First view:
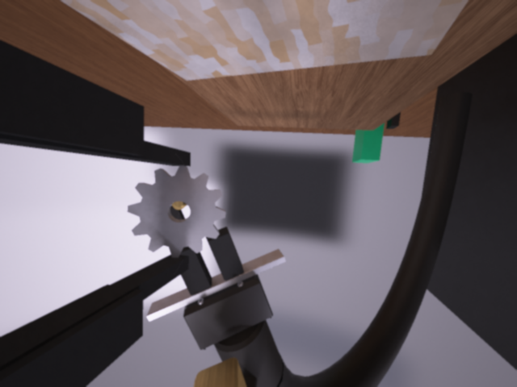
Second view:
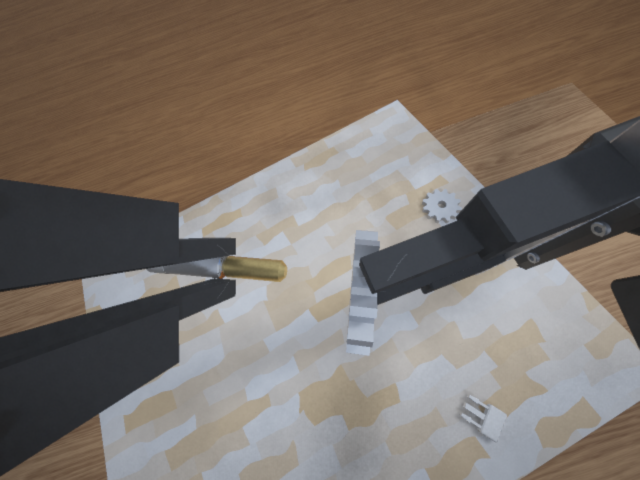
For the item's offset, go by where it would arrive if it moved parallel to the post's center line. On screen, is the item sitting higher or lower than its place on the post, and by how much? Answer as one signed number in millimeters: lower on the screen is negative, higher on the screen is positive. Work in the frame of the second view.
-4.6 mm
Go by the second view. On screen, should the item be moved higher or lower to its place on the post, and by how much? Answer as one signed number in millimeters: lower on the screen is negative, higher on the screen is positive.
+4.6 mm
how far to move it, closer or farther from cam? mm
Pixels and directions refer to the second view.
farther, 1.7 mm
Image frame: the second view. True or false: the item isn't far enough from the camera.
True
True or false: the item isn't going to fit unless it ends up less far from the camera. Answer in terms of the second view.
False
